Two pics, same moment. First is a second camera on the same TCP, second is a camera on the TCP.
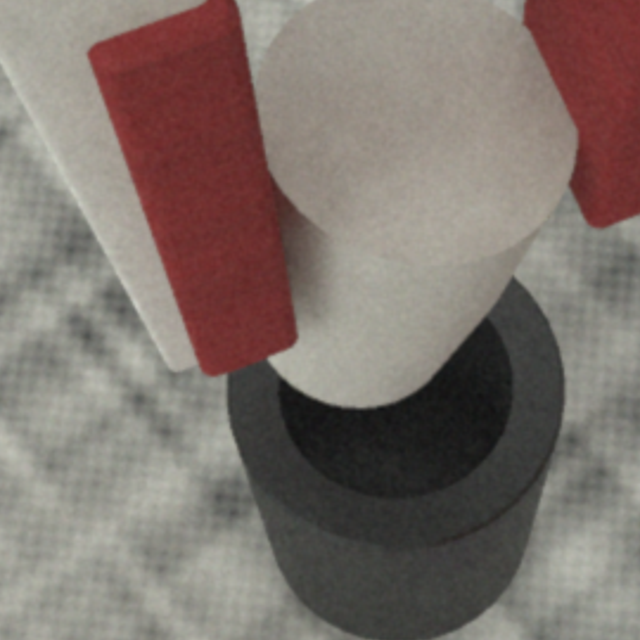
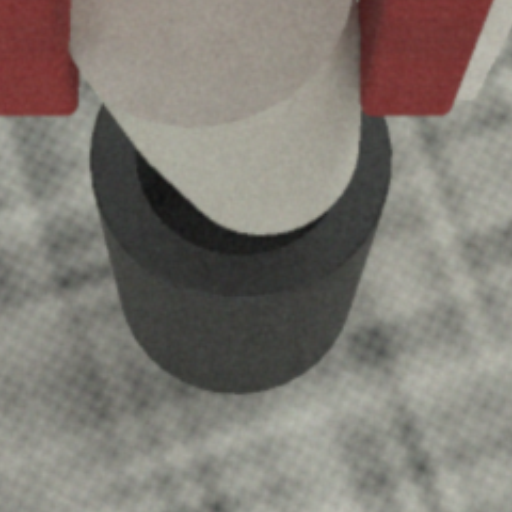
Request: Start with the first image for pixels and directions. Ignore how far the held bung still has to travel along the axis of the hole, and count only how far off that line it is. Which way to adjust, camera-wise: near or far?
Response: Near.
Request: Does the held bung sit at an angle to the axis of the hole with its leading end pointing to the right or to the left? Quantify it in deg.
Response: left, 10 deg
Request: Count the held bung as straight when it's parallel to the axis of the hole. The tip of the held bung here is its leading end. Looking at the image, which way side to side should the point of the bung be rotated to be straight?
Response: Right
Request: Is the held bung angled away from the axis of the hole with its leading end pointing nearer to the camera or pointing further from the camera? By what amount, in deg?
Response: nearer, 3 deg
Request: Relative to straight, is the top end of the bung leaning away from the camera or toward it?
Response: It leans 3 degrees away from the camera.
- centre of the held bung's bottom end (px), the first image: [353, 312]
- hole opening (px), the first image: [395, 385]
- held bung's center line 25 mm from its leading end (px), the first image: [407, 149]
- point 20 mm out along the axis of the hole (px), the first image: [393, 293]
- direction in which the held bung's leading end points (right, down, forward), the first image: [-0.17, 0.31, 0.93]
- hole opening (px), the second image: [240, 154]
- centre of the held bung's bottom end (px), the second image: [266, 147]
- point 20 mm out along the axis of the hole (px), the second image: [244, 65]
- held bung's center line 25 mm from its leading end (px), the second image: [214, 15]
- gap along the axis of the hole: 10.4 mm
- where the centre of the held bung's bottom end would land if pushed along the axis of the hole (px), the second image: [263, 188]
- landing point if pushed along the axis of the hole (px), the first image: [357, 359]
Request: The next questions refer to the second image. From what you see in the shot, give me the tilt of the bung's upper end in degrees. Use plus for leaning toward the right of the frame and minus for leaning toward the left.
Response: -10°
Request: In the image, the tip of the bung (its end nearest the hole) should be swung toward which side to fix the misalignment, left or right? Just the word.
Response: left
